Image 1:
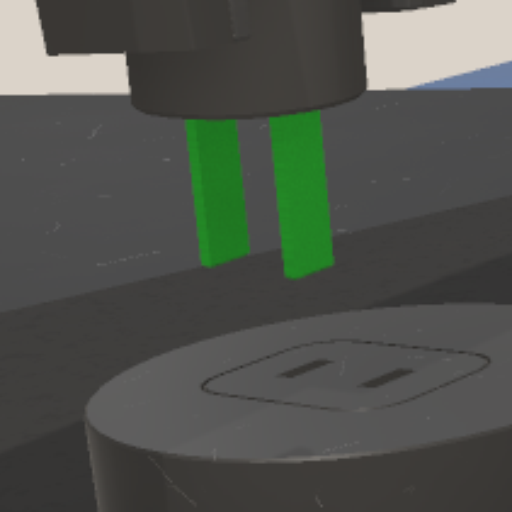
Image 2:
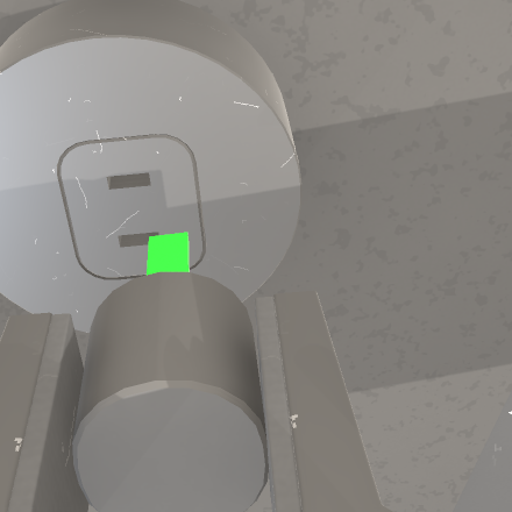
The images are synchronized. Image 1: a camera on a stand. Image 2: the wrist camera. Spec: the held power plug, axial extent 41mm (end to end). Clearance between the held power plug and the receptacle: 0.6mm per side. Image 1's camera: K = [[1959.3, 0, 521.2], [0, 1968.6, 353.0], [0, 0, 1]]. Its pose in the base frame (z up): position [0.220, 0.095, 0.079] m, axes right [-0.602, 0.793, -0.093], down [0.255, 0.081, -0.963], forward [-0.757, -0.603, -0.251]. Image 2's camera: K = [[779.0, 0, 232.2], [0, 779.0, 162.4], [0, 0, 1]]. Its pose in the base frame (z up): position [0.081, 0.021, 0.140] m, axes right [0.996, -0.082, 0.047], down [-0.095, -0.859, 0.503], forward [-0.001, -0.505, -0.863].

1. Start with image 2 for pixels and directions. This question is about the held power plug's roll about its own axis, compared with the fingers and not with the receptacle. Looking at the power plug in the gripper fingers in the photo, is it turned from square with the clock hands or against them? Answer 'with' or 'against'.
against
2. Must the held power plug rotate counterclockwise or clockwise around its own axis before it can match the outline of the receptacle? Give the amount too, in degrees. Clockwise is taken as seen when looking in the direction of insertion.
clockwise, 1°
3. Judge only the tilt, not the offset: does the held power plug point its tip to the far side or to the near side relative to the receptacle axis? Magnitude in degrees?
far side, 3°
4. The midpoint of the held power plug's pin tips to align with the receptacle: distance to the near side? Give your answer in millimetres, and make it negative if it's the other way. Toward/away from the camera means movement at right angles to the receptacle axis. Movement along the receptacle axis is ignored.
1.8
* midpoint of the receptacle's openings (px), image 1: (345, 373)
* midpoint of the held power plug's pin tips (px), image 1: (267, 267)
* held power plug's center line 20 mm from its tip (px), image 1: (249, 88)
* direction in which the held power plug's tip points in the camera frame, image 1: [0.06, 0.95, 0.30]
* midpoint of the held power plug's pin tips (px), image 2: (174, 269)
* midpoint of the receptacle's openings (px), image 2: (134, 211)
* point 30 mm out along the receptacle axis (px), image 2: (121, 324)
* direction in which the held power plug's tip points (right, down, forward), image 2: [-0.06, -0.45, 0.89]
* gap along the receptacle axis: 13.9 mm
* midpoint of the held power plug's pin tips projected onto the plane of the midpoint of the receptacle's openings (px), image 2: (175, 221)
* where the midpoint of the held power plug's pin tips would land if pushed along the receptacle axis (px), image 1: (282, 387)
